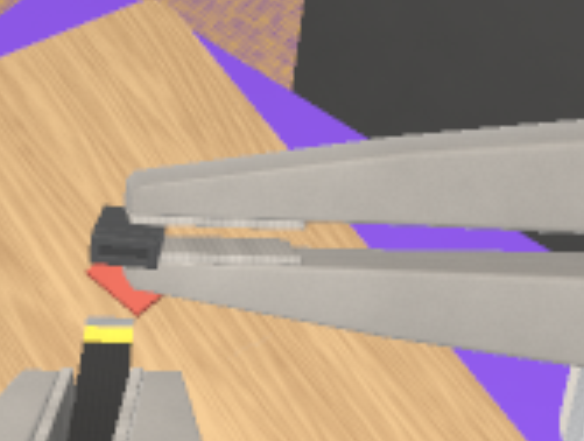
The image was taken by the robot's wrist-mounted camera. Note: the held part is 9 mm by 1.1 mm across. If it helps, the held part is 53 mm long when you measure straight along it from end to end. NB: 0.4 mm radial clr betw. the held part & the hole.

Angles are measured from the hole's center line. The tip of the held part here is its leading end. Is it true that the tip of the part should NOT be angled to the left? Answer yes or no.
yes
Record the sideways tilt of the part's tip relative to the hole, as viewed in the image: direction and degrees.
Left, 5.0°
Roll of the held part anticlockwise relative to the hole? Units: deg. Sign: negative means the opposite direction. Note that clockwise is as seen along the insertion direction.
2.4
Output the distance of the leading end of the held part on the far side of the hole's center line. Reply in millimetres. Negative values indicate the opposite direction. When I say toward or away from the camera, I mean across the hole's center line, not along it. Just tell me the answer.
7
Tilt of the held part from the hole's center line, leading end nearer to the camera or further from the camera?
Nearer
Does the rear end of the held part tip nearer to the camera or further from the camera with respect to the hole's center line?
Further
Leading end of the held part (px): (110, 320)
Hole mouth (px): (123, 252)
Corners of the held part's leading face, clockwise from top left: (86, 316), (133, 318), (133, 323), (86, 321)
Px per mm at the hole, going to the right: 4.9
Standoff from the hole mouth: 21 mm
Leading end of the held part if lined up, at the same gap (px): (112, 286)
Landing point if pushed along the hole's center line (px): (122, 284)
